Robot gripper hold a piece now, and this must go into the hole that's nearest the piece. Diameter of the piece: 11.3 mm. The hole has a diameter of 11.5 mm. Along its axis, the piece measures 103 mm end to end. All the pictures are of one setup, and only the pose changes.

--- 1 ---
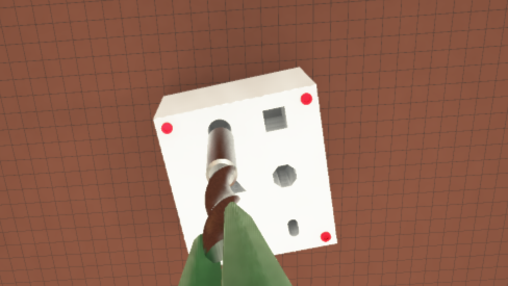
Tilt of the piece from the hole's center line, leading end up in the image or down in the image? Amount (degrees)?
0°
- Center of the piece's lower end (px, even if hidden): (220,139)
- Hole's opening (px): (219,130)
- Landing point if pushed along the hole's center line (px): (220,123)

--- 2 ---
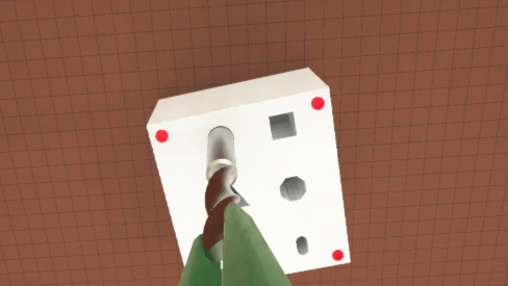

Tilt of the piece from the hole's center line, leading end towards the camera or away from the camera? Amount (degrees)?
0°
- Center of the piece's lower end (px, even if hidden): (220,139)
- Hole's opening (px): (220,139)
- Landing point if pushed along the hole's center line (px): (220,139)
